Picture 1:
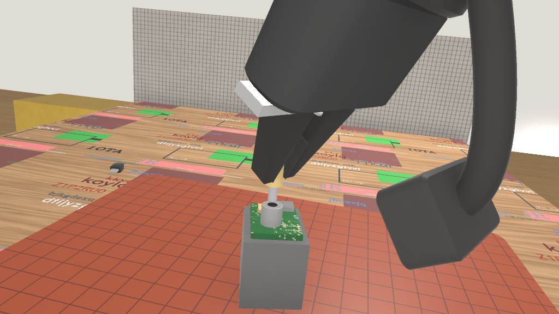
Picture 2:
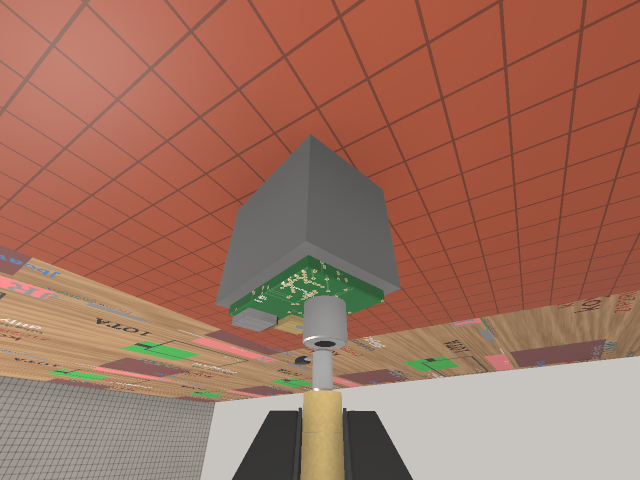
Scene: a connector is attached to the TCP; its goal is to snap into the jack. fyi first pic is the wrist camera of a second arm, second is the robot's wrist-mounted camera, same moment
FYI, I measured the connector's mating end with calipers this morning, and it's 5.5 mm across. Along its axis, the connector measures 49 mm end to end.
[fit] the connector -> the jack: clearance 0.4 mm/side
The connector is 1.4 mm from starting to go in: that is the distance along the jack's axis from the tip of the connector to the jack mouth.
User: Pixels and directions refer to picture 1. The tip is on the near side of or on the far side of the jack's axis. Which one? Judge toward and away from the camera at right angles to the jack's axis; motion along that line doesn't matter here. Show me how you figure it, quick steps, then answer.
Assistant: Picture 1: tip at (272, 201), jack at (272, 204)
Picture 2: tip at (322, 350), jack at (325, 343)
Let g be the gap along the axis, d the offset away from picture 1's camera, and s the offset to the right in picture 1
s ≈ -0.4 mm
In picture 1 it looks 1.8 mm out along the axis: 0.92 g + 0.4 d = 1.8
In picture 2 it looks -0.7 mm across the axis (right is positive): -0.74 d - 0.67 s = -0.7
Solving: g = 1.4 mm, d = 1.3 mm
So: far side
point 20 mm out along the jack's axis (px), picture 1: (275, 173)
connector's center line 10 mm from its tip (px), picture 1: (273, 186)
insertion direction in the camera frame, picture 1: [-0.09, 0.95, 0.29]
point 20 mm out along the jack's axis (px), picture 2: (325, 427)
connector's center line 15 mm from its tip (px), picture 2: (322, 410)
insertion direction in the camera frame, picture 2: [0.01, -0.81, 0.59]
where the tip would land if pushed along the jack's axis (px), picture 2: (322, 345)
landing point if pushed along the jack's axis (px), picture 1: (271, 203)
